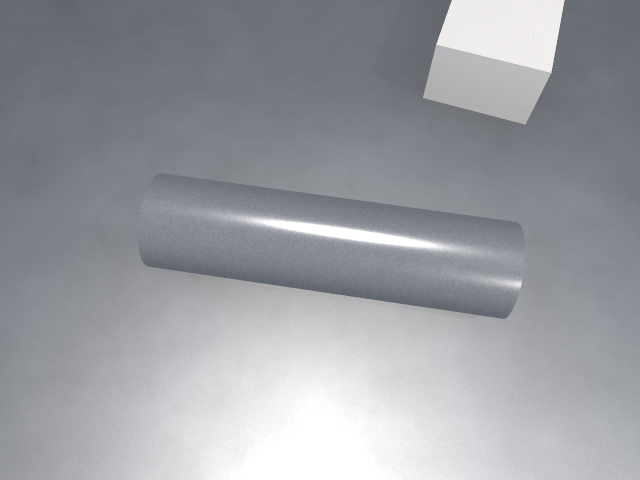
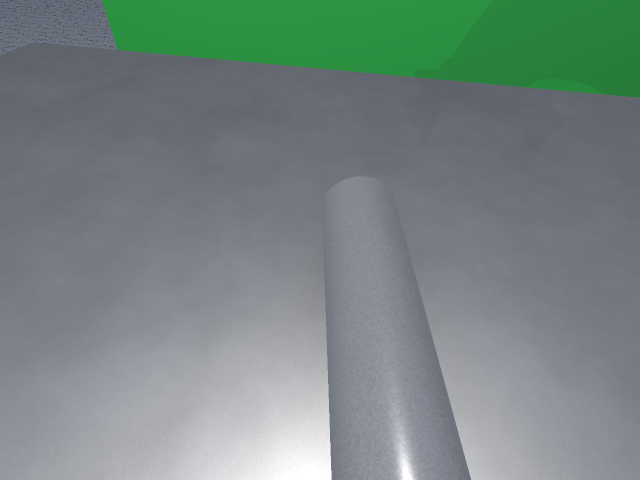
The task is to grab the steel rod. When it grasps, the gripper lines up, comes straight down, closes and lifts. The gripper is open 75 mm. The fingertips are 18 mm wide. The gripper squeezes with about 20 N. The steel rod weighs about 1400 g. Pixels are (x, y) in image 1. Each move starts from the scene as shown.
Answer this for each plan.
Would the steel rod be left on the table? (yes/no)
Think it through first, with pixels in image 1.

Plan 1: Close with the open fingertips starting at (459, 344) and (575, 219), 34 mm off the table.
Way in: clear.
The fingers overlap it by 5 mm from their tips.
They meet a corner or a slope.
That's too steep for friction to hold.
Answer: yes

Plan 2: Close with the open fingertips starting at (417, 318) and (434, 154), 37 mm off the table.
Way in: clear.
The fingers overlap it by 2 mm from their tips.
They meet a corner or a slope.
That's too steep for friction to hold.
Answer: yes
